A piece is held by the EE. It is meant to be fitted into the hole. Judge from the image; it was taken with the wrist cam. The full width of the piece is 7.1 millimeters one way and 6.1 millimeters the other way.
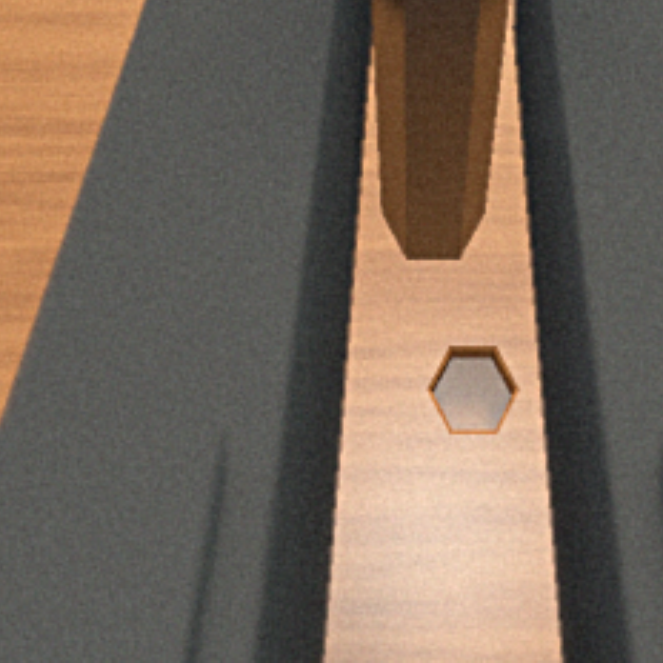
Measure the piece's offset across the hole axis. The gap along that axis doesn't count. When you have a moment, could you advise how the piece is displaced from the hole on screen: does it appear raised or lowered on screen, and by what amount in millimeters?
Raised, 7.6 mm
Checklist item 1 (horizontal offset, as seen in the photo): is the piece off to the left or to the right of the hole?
Left
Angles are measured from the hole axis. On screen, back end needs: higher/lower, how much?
Lower, 7°
